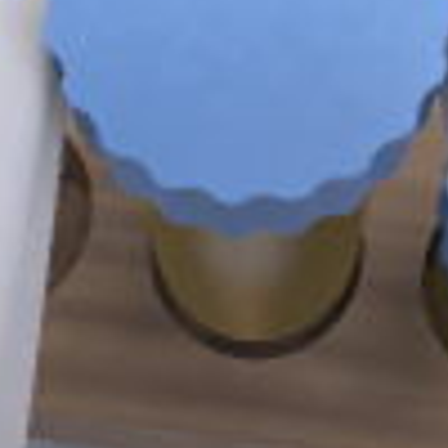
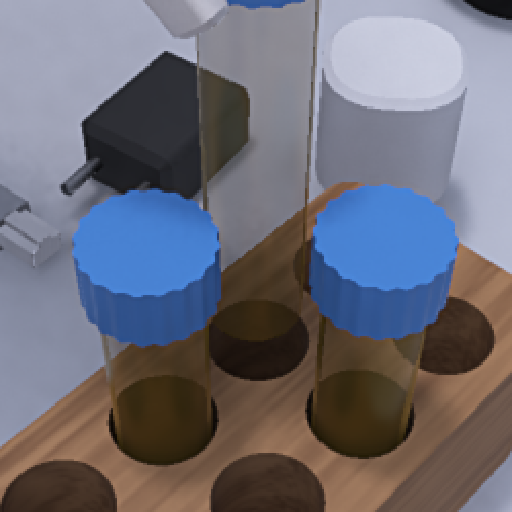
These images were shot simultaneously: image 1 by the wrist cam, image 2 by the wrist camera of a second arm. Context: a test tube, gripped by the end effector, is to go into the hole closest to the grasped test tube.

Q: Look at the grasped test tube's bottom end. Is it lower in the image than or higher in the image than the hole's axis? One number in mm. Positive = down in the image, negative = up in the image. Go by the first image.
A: 0.8
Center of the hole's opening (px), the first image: (256, 246)
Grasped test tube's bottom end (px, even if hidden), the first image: (256, 238)
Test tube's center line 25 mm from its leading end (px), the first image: (255, 196)
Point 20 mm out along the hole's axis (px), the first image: (254, 215)
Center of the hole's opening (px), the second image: (257, 339)
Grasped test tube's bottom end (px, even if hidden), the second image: (254, 306)
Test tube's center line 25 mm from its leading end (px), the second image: (255, 227)
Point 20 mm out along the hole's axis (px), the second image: (258, 280)
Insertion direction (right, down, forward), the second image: [-0.03, 0.59, 0.81]
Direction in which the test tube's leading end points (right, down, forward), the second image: [-0.03, 0.58, 0.81]
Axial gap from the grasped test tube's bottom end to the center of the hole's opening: 11.0 mm
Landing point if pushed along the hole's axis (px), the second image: (254, 338)
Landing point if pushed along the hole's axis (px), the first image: (257, 253)
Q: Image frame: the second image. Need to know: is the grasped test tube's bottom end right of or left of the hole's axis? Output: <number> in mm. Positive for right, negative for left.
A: -0.8
